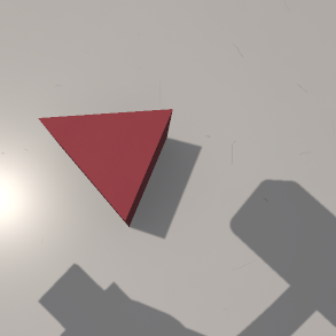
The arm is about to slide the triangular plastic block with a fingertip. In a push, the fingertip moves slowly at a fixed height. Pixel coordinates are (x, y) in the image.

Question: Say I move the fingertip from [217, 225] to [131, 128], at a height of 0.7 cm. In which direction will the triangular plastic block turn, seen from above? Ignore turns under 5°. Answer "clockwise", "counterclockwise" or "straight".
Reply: counterclockwise
